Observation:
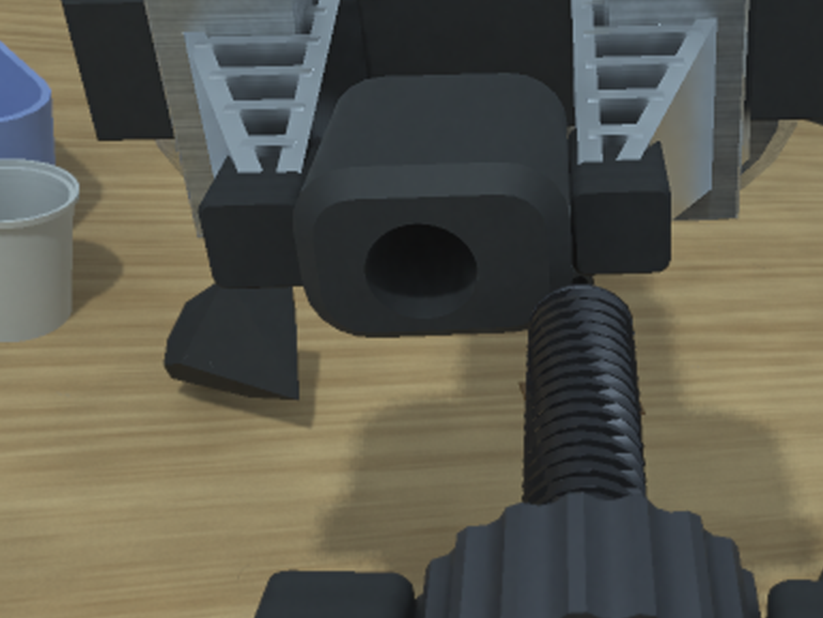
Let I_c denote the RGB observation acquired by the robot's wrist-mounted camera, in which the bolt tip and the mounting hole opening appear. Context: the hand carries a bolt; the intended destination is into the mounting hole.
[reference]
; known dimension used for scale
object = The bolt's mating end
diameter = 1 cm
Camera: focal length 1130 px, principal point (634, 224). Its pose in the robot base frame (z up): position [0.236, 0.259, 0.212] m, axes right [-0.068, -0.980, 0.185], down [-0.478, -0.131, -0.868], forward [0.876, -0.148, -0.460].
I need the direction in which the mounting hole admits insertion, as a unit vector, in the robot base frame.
[1.00, 0.00, 0.02]
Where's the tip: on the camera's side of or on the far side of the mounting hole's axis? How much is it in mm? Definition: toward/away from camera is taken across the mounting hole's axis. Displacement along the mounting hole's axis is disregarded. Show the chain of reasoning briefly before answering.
Tip at (580, 323), mounting hole at (421, 272)
Gap along the axis ≈ 2.7 mm
Pushed straight in, it lands at (580, 306)
Its miss has a component of 24.8 px away from the camera
Scale that way ≈ 8.92 px/mm
Offset = 24.8 / 8.92 = 2.8 mm
Answer: far side, 2.8 mm
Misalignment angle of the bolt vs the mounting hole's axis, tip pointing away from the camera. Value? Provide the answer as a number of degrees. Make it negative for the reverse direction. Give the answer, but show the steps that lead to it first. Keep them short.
If it were straight, the bolt would be seen about 34° from end-on
It's seen about 40° from end-on
Its tail end leans 40 - 34 = 6° away from the camera, so its tip points towards the camera
Answer: -6
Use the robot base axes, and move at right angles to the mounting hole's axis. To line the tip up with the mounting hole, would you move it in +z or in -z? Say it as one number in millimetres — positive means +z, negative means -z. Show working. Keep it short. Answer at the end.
Move right ≈ -15.1 mm, along [0.00, -1.00, 0.07]
Move away from the camera ≈ -2.8 mm, along [0.02, -0.07, -1.00]
z: -15.1 × 0.07 + -2.8 × -1.0 = 1.7 mm
Answer: 1.7
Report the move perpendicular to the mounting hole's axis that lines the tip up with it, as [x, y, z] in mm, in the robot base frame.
[0.0, 15.2, 1.7]
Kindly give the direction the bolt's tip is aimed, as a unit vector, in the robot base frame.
[0.99, 0.01, 0.11]
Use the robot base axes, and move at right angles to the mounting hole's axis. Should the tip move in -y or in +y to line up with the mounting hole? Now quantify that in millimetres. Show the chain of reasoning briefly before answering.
Move right ≈ -15.1 mm, along [0.00, -1.00, 0.07]
Move away from the camera ≈ -2.8 mm, along [0.02, -0.07, -1.00]
y: -15.1 × -1.0 + -2.8 × -0.07 = 15.3 mm
Answer: +y, 15.3 mm
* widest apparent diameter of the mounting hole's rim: 113 px
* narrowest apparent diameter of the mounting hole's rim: 94 px
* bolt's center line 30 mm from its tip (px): (587, 591)
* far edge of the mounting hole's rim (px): (420, 318)
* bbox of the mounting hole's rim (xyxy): [364, 224, 477, 318]
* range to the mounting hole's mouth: 10.7 cm
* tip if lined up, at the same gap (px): (418, 288)
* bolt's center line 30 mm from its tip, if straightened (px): (590, 564)
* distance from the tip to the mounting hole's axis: 15.3 mm
